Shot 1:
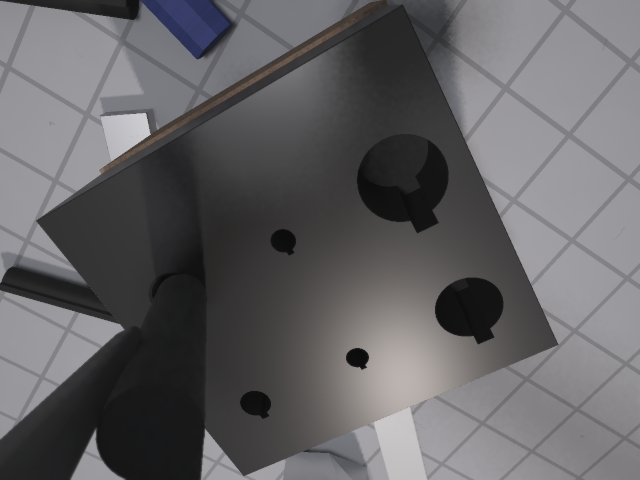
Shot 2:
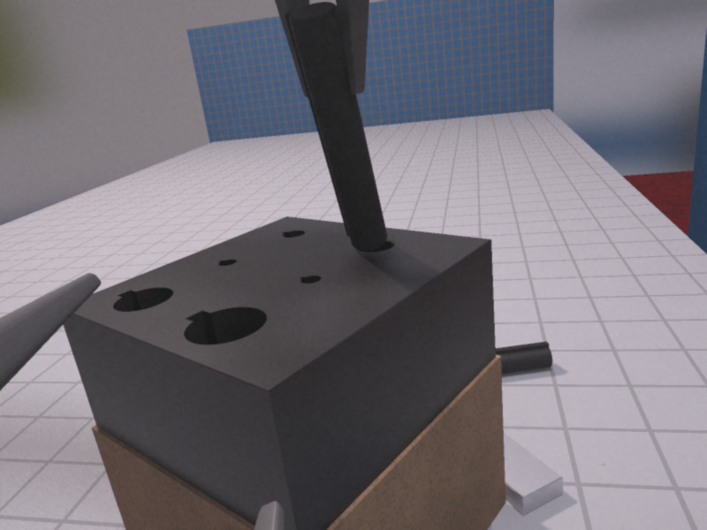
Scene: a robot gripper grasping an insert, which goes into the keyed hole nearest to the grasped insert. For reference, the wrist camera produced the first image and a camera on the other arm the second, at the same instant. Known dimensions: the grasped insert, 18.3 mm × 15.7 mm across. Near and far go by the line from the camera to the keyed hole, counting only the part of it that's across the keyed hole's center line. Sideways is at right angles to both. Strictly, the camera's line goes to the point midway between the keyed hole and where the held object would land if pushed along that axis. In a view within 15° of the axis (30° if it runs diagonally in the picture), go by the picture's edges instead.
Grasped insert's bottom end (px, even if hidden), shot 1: (181, 297)
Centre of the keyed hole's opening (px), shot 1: (175, 296)
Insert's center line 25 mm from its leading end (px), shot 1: (177, 317)
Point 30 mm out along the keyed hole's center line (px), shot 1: (146, 349)
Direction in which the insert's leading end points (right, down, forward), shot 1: [-0.20, -0.11, 0.97]
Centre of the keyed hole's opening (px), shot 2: (375, 245)
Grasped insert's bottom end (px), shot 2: (369, 239)
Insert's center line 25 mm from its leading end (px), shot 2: (357, 191)
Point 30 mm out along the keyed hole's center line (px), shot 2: (367, 176)
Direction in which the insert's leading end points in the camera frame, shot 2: [0.21, 0.74, 0.64]
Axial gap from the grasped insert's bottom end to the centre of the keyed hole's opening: 3.7 mm
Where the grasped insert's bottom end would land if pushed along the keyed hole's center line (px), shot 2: (370, 247)
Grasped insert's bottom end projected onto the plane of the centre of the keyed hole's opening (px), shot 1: (184, 292)
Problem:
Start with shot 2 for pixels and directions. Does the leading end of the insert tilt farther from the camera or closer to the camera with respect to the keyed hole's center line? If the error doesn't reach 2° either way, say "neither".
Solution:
Farther
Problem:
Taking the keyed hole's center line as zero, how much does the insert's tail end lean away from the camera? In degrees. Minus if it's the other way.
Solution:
-20.0
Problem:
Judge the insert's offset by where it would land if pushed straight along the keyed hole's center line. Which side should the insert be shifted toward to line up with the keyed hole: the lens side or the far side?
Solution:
the far side
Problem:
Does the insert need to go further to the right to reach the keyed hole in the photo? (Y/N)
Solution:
Y
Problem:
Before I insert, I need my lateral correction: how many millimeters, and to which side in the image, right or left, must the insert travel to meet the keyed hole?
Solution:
2.3 mm, right
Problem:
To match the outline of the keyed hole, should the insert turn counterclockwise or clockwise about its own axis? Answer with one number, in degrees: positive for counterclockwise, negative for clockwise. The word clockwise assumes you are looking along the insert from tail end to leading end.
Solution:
0.0
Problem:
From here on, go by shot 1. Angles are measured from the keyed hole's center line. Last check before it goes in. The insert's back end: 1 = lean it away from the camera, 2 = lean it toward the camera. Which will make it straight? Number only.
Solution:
1
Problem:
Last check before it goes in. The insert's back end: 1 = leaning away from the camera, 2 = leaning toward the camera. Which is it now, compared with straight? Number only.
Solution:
2
